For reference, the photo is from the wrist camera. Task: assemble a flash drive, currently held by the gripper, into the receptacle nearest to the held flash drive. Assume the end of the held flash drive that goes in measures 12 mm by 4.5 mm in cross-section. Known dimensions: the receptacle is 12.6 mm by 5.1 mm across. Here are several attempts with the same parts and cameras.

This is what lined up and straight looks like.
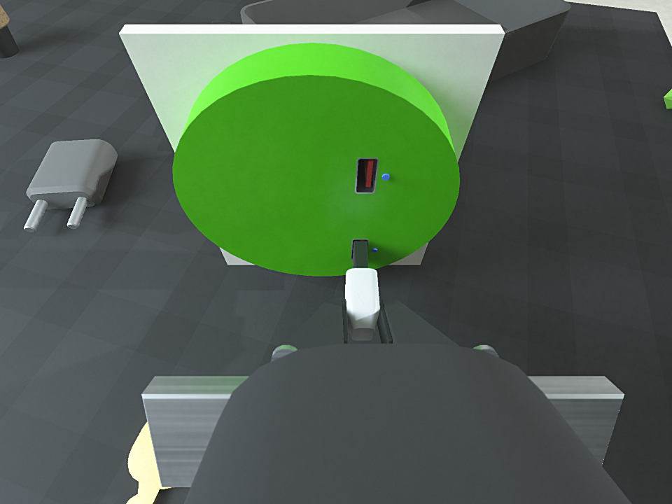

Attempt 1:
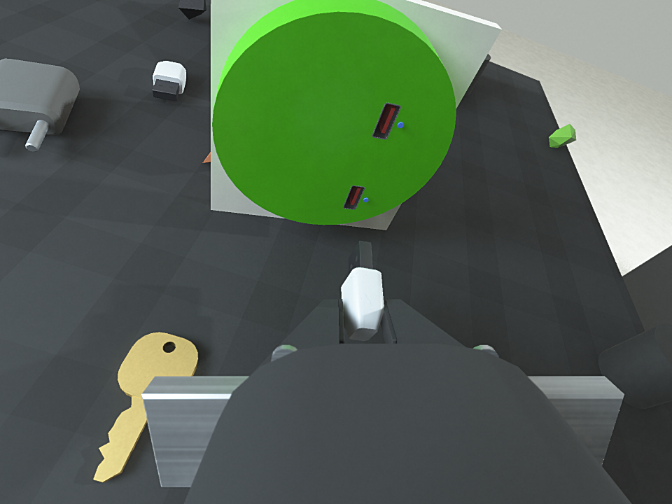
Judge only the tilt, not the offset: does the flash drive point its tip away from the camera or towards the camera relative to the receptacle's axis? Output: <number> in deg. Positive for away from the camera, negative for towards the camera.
-2
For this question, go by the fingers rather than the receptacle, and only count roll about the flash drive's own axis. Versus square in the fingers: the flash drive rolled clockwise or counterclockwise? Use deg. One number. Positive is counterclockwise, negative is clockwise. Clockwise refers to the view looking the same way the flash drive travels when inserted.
-17
